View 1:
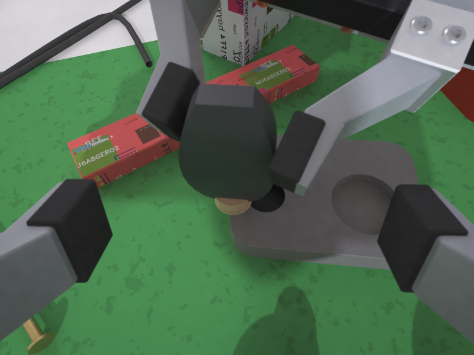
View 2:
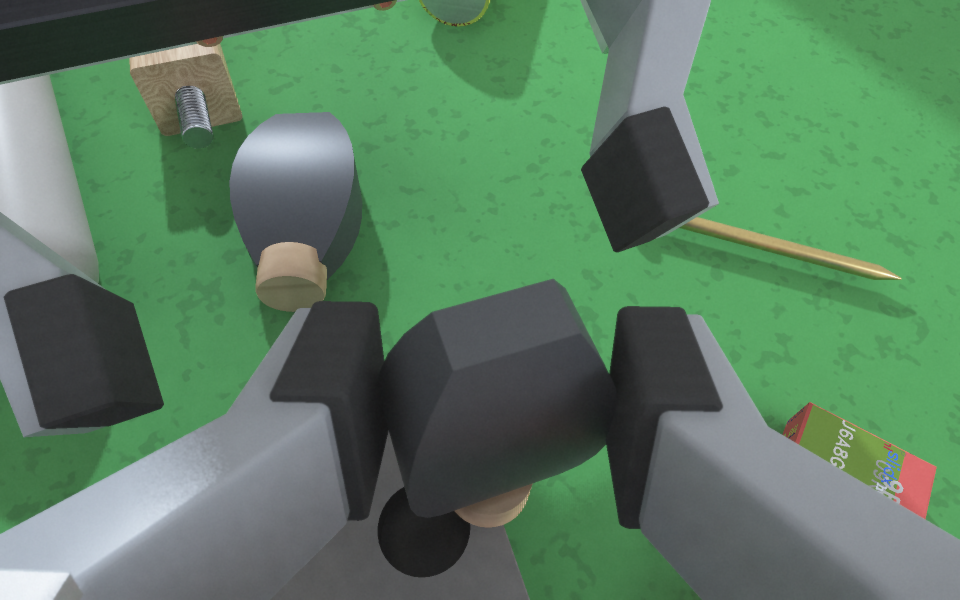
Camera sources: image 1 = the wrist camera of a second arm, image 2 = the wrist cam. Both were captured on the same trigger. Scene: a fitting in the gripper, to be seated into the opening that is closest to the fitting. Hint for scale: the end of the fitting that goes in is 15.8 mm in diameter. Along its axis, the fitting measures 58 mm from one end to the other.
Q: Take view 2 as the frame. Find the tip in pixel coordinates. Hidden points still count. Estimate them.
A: [487, 484]
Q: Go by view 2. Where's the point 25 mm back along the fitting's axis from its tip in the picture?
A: [493, 435]
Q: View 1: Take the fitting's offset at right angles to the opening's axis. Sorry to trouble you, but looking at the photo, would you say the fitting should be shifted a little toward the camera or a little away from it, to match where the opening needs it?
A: away
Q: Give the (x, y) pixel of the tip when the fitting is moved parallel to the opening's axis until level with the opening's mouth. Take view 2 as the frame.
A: [487, 485]
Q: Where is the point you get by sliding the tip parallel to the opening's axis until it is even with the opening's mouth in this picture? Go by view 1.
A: [233, 199]
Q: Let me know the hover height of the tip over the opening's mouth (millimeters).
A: 0
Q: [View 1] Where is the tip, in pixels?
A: [233, 198]
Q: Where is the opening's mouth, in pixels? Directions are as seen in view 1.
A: [265, 194]
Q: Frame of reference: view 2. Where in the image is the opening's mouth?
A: [424, 527]
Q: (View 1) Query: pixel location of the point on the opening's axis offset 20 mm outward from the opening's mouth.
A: [268, 168]
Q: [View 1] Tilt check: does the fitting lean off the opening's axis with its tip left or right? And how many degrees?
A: 0 deg
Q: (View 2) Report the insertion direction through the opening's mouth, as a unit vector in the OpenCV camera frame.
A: [-0.03, 0.55, 0.84]
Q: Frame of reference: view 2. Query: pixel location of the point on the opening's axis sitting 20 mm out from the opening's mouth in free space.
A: [418, 496]
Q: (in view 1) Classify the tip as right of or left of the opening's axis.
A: Left
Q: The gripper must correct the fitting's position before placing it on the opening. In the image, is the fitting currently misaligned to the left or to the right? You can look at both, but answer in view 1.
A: To the left
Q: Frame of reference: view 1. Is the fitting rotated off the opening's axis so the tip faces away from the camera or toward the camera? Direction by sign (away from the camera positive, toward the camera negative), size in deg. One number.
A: +1
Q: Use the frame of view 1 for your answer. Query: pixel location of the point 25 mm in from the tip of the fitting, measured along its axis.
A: [231, 166]
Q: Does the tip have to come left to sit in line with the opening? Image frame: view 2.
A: Yes
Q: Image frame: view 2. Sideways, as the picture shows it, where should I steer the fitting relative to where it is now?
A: Further left
